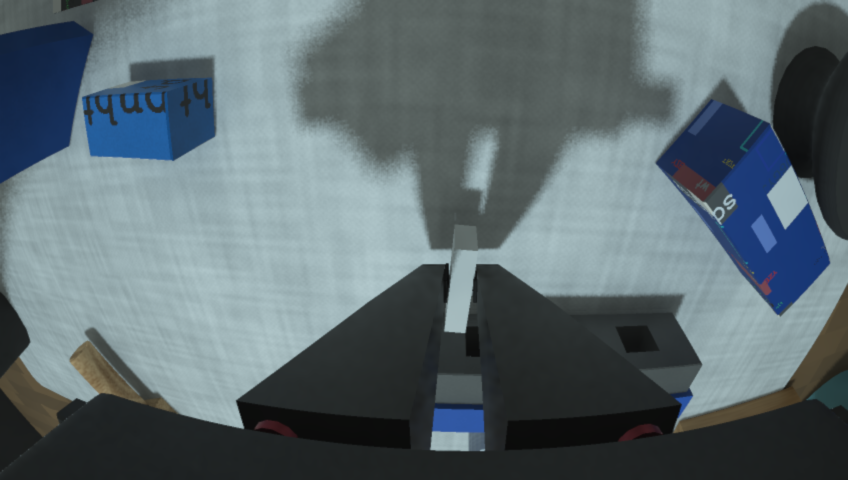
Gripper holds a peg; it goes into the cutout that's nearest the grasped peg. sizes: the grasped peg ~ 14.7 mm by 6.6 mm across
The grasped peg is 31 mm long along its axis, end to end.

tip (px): x=455, y=317
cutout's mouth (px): x=476, y=340
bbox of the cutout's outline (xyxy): [465, 326, 487, 356]
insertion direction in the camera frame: [0.01, 0.87, 0.49]
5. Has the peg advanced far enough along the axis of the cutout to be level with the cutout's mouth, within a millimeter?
no
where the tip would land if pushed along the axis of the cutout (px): x=453, y=345
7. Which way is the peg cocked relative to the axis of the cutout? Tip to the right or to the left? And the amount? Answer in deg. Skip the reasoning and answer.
left, 4 degrees
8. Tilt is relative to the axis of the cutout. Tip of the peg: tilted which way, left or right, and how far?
4° to the left
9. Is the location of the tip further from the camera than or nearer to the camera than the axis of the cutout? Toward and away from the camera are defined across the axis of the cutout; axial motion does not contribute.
nearer
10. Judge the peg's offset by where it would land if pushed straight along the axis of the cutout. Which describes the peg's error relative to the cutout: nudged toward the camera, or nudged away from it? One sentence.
It's nudged toward the camera.
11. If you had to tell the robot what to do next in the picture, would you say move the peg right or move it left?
I'd say move it right.
